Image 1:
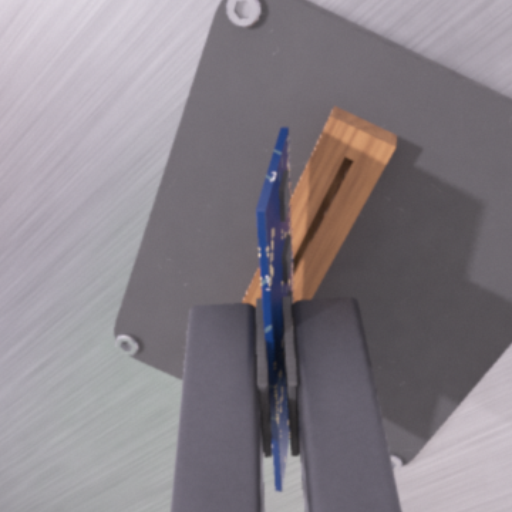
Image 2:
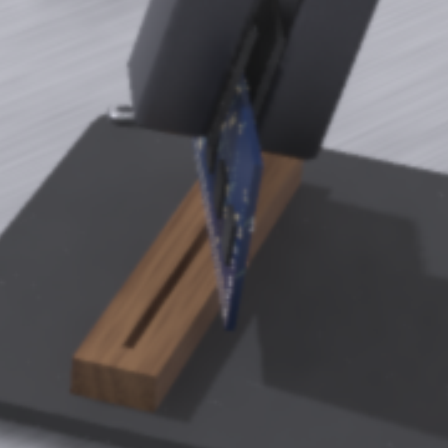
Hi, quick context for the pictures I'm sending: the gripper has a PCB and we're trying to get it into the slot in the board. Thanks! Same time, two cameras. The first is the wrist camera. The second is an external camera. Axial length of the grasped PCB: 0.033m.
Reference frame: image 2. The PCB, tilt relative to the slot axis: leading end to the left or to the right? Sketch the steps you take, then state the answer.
Leading end at (208, 211)
10 mm back along its center line: (216, 164)
If it were straight, that would be at (212, 162)
The difference has a component of 4.0 px to the right
At about 5.66 px/mm, that's 4.0 / 5.66 = 0.7 mm
Its back end leans asin(0.7 / 10) = 4° that way, so its leading end points to the left
Answer: left
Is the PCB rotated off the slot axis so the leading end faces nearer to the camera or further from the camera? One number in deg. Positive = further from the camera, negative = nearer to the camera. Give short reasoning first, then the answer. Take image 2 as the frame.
If it were straight, the PCB would be seen about 60° from end-on
It's seen about 57° from end-on
Its back end leans 60 - 57 = 3° nearer to the camera, so its leading end points further from the camera
Answer: +3
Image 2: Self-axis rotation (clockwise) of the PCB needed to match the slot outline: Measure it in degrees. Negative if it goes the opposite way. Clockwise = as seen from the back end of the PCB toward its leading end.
+24
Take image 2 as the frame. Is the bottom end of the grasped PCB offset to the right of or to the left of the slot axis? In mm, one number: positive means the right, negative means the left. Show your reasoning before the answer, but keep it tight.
Leading end at (208, 211), slot at (196, 246)
Gap along the axis ≈ 3.7 mm
Pushed straight in, it lands at (207, 230)
Its miss has a component of 9.7 px to the right
Scale that way ≈ 5.64 px/mm
Offset = 9.7 / 5.64 = 1.7 mm
Answer: +1.7
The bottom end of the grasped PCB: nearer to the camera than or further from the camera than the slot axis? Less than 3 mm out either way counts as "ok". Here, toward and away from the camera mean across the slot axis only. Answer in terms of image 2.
further
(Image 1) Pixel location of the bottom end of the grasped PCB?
(290, 277)
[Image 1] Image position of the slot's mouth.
(282, 288)
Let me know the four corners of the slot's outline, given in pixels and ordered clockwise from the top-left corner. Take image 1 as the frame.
(342, 160), (351, 164), (236, 386), (229, 383)
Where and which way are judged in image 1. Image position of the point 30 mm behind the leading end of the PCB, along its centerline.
(273, 364)
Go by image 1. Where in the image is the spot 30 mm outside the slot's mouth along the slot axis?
(256, 364)
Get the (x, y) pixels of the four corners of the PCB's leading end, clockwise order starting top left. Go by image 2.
(186, 108), (194, 109), (233, 327), (224, 326)
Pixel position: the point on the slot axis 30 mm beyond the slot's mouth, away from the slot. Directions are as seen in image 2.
(208, 95)
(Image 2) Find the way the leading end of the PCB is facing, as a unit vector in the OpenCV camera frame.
[-0.17, 0.89, 0.42]
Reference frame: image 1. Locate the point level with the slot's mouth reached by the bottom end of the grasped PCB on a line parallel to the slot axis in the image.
(292, 269)
